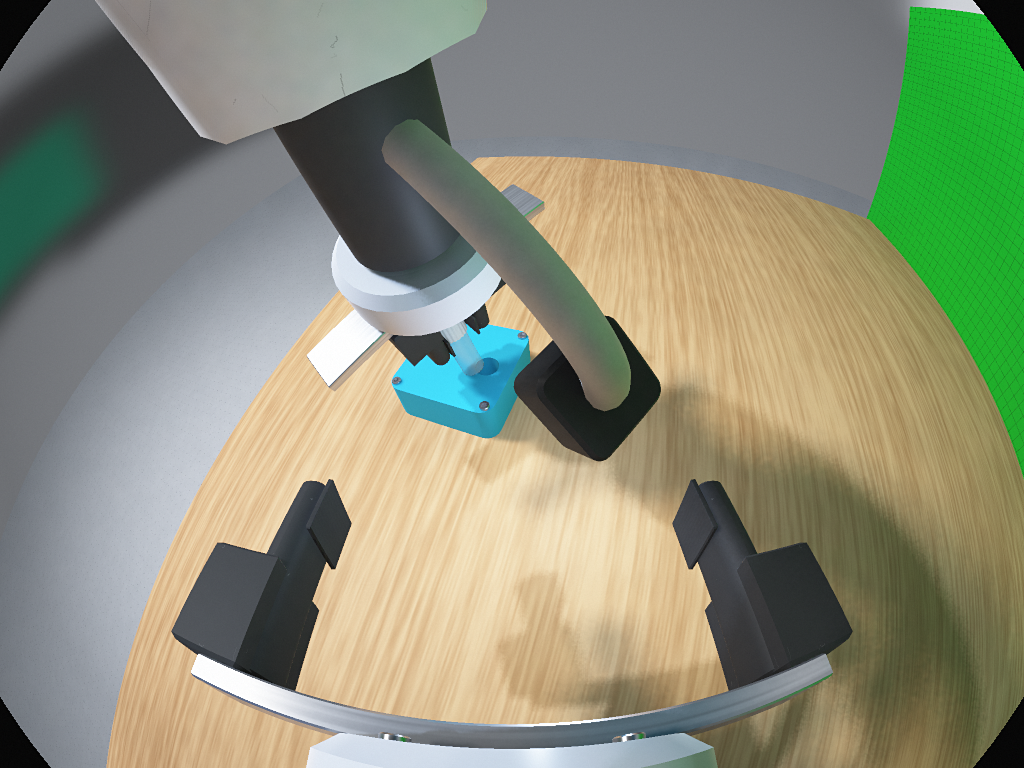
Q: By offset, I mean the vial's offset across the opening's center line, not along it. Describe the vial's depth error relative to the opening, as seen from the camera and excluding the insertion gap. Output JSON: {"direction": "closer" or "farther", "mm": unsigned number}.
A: {"direction": "closer", "mm": 1.9}

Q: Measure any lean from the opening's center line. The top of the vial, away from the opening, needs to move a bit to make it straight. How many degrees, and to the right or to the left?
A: 14° to the right

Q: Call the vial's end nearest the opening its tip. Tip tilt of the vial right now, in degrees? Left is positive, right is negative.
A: -14°

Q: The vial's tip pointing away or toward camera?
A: toward

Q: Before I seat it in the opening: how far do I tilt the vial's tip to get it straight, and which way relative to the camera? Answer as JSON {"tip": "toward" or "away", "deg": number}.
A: {"tip": "away", "deg": 8}

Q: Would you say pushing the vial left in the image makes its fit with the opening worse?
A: Yes

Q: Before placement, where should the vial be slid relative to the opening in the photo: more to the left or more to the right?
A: It should be slid more to the right.
